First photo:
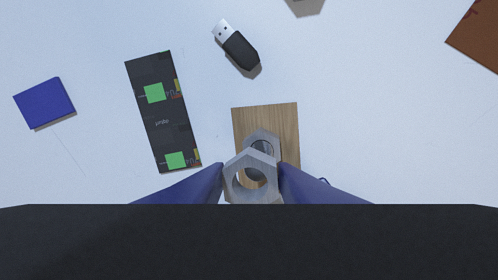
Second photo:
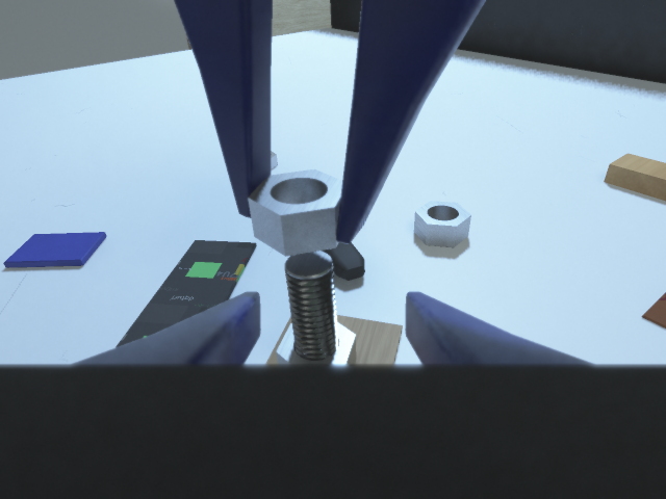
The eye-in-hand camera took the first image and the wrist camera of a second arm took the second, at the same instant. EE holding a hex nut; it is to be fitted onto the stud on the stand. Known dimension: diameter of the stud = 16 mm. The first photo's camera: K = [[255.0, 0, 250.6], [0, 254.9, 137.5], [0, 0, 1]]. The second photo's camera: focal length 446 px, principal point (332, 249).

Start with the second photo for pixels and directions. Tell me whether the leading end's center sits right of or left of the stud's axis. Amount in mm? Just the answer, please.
0.8 mm left
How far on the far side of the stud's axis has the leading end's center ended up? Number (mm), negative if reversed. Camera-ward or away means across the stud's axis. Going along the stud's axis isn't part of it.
1.9
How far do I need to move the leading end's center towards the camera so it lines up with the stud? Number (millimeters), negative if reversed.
1.9
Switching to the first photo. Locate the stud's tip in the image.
(257, 169)
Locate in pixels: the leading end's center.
(252, 174)
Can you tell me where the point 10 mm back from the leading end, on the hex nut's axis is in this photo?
(250, 181)
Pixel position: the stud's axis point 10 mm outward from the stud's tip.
(255, 175)
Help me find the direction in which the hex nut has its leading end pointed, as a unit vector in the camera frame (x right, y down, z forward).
[0.09, -0.22, 0.97]
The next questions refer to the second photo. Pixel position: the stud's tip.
(308, 262)
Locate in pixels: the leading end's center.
(302, 229)
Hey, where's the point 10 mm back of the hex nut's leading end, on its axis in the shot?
(300, 201)
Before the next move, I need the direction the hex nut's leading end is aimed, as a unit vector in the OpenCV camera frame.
[0.03, 0.82, 0.57]
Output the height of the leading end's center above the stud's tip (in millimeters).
11.1
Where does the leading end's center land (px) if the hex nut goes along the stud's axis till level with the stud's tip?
(305, 259)
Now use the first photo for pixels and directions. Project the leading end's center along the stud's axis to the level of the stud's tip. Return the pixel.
(254, 166)
